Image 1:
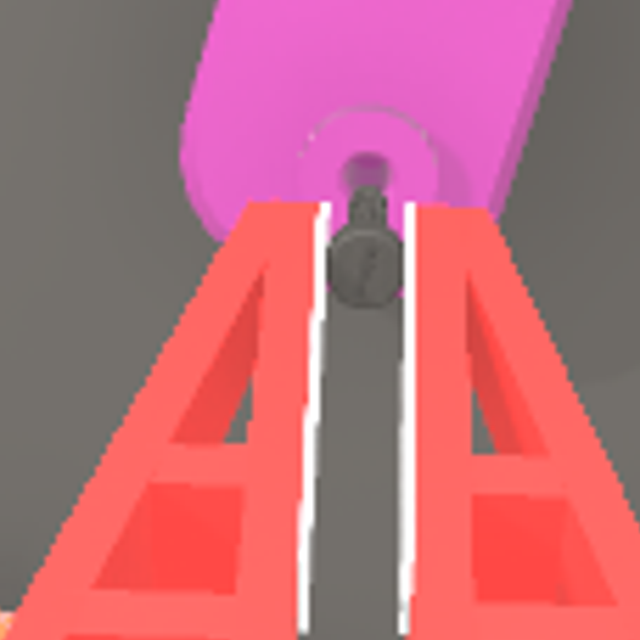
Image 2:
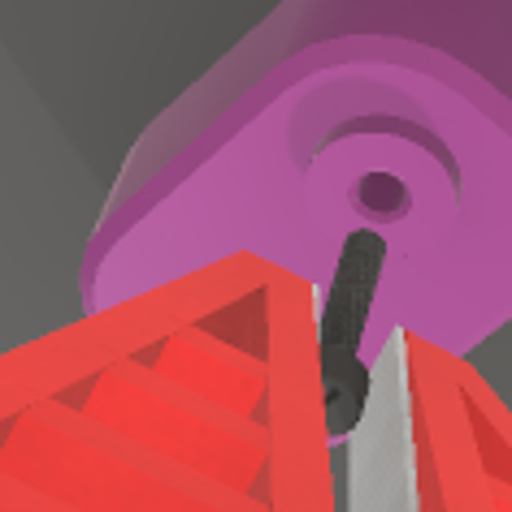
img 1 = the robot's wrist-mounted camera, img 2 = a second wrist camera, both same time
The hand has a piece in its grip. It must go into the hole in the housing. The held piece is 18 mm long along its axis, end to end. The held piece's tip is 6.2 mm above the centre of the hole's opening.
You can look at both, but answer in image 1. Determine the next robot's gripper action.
It's lined up and straight, so slide it straight in.
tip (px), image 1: (367, 202)
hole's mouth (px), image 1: (368, 179)
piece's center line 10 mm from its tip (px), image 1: (366, 239)
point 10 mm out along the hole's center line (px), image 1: (367, 213)
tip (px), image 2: (366, 245)
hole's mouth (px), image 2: (380, 196)
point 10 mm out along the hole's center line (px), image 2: (355, 279)
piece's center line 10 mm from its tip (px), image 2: (340, 332)
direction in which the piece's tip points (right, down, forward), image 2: [0.18, -0.51, 0.84]
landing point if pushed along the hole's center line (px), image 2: (381, 194)
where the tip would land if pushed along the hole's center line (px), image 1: (368, 181)
